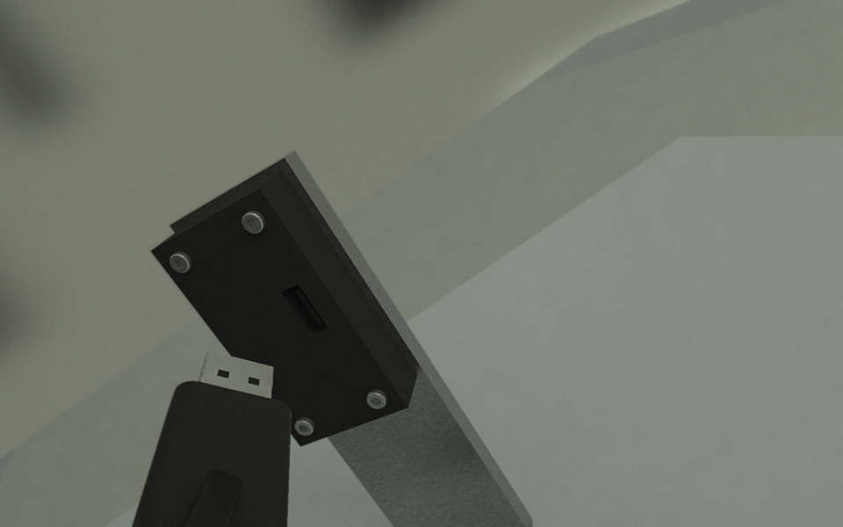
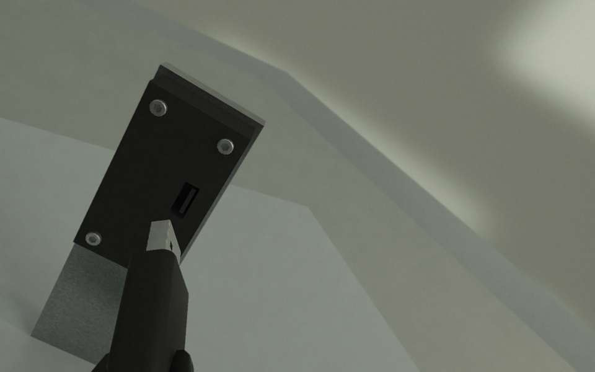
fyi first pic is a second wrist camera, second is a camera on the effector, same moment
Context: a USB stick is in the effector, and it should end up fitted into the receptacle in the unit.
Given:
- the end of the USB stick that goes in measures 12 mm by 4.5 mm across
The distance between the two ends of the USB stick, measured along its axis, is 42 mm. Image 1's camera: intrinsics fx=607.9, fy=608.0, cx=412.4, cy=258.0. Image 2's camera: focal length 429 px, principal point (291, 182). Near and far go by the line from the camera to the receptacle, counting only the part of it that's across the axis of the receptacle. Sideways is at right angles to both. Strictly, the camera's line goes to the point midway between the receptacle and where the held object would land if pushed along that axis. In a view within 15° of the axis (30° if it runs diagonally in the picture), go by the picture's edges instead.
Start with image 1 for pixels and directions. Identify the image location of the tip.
(238, 367)

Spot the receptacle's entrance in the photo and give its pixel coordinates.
(304, 310)

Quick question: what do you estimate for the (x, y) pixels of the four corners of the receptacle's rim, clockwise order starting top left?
(280, 292), (297, 284), (328, 327), (311, 335)

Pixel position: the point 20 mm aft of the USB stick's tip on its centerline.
(224, 446)

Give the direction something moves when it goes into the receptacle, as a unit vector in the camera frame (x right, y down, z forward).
[0.18, -0.43, 0.89]

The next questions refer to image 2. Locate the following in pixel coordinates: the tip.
(166, 237)

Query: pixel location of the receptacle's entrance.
(184, 200)

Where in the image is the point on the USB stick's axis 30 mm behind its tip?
(150, 350)

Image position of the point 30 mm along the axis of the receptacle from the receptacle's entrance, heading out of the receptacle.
(153, 251)

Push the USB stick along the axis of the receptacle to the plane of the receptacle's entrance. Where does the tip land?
(194, 189)

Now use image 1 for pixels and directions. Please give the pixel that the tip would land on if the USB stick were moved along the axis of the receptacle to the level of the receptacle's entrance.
(295, 290)

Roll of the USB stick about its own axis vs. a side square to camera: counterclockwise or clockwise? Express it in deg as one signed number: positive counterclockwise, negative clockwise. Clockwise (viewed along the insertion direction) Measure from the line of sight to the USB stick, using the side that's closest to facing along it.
-9

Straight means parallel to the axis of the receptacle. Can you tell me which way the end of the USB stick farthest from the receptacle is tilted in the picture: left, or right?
Right

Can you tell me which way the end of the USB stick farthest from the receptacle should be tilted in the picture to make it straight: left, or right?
Left

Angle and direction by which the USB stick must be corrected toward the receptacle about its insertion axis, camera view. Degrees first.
35° clockwise

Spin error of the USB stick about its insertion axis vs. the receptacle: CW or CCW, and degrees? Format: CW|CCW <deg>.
CCW 35

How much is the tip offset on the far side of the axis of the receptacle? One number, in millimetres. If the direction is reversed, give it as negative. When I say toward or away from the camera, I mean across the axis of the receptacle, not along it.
-3.1

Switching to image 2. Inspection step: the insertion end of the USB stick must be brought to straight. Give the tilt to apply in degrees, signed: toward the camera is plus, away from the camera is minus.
-10°

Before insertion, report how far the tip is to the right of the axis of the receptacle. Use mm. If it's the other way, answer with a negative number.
1.0

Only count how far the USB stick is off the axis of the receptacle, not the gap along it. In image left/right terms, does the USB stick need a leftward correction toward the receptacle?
Yes
